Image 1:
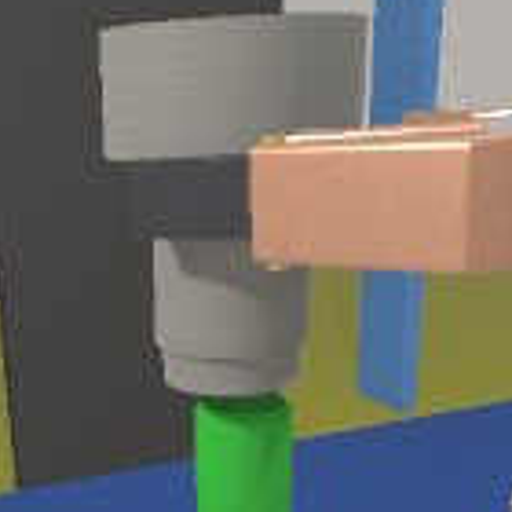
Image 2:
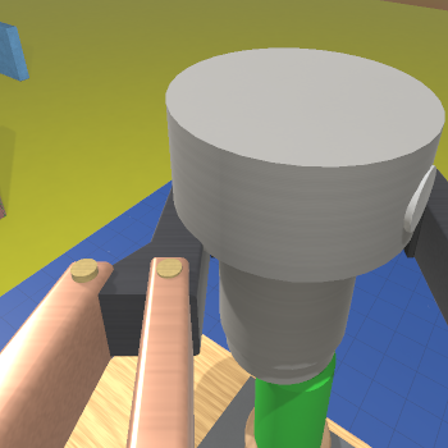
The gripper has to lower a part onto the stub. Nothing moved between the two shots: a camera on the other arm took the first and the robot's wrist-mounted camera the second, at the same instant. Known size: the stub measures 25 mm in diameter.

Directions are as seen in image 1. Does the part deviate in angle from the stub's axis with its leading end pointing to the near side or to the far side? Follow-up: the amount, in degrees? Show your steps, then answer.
If it were straight, the part would be seen about 73° from end-on
It's seen about 74° from end-on
Its tail end leans 74 - 73 = 1° to the far side, so its leading end points to the near side
Final answer: Near side, 1 degree
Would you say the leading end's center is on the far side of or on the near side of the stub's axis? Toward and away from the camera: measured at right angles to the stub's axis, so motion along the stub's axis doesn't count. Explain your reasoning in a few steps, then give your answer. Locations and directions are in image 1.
Image 1: leading end at [231, 376], stub at [243, 400]
Image 2: leading end at [281, 331], stub at [296, 348]
Let g be the gap along the axis, d the offset away from image 1's camera, and s the offset to the right in image 1
s ≈ -3.0 mm
In image 1 it looks 6.0 mm out along the axis: 0.95 g + 0.31 d = 6.0
In image 2 it looks -5.2 mm across the axis (right is positive): 0.77 d + 0.63 s = -5.2
Solving: g = 7.7 mm, d = -4.3 mm
Final answer: Near side
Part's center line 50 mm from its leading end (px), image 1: [231, 167]
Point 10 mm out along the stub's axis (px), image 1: [243, 363]
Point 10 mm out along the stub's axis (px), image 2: [298, 328]
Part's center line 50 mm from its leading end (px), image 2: [292, 201]
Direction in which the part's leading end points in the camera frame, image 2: [-0.03, 0.86, 0.51]
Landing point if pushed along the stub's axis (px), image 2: [279, 347]
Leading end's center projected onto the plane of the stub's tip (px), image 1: [231, 406]
